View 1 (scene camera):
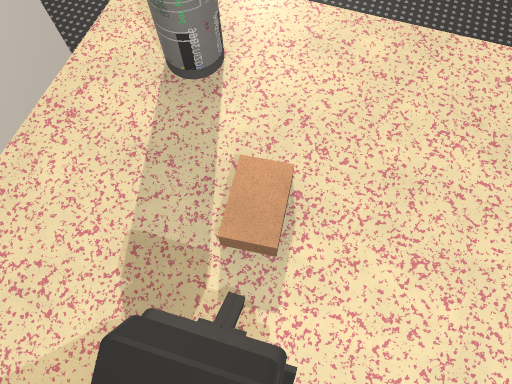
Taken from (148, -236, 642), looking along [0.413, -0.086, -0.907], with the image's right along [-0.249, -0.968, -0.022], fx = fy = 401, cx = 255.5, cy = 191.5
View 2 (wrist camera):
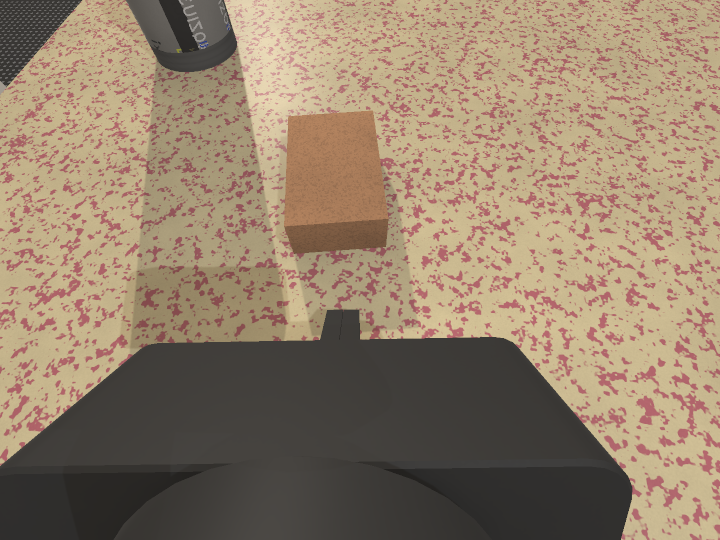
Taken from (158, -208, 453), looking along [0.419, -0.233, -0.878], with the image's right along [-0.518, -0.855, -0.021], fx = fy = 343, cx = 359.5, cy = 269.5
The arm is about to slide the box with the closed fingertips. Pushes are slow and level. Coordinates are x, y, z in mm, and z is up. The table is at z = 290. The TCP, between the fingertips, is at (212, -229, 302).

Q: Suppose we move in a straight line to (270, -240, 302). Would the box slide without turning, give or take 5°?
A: No.
